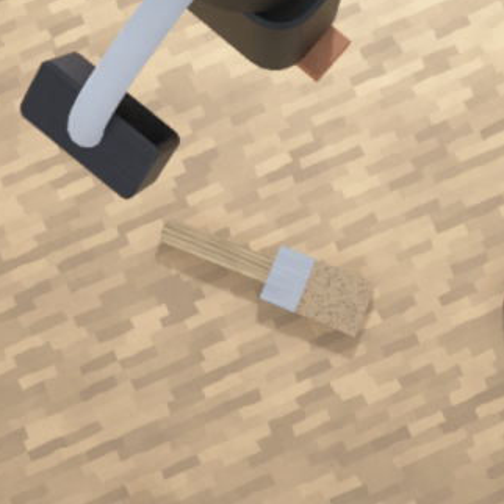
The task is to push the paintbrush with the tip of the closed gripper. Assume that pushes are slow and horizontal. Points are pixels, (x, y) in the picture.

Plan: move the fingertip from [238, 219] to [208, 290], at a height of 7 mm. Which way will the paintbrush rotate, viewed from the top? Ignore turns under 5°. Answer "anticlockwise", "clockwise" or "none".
anticlockwise
